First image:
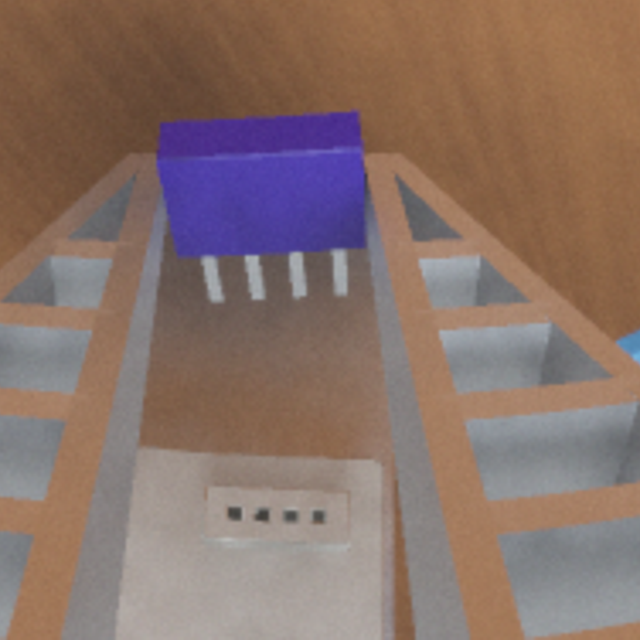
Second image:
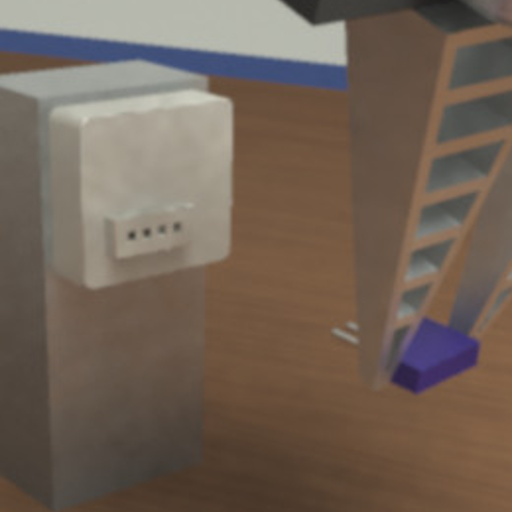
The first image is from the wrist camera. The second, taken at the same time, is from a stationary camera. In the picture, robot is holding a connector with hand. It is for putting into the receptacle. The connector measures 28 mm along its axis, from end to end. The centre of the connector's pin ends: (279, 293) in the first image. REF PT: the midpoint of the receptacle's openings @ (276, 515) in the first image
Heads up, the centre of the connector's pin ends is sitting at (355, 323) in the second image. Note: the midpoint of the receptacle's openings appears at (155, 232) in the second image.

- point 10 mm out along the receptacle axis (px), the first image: (276, 497)
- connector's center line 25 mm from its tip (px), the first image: (261, 154)
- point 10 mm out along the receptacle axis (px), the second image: (177, 240)
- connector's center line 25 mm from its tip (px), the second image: (439, 363)
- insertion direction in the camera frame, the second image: [-0.64, -0.33, 0.70]
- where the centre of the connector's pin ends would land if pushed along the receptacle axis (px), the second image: (154, 242)
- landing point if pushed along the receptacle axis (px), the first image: (279, 501)
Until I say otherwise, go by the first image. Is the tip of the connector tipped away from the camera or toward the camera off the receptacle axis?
toward
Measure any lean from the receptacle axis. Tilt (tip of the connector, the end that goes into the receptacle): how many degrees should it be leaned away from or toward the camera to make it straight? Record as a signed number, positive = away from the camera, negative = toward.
5.6°
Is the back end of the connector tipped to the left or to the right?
left
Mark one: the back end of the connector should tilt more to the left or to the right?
right
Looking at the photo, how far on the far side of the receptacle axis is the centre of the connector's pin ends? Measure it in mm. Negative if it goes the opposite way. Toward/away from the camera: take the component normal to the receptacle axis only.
+3
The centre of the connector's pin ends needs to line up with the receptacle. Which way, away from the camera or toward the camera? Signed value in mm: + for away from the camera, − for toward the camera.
-3
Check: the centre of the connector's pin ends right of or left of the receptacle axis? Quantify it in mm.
0 mm
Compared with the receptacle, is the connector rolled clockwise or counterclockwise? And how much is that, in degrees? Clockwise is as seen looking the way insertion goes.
counterclockwise, 3.3°
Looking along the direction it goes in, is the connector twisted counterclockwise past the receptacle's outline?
Yes.
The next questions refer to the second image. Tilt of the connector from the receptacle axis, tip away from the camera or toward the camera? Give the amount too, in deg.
toward, 6.5°
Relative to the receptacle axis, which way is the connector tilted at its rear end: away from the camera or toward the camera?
away
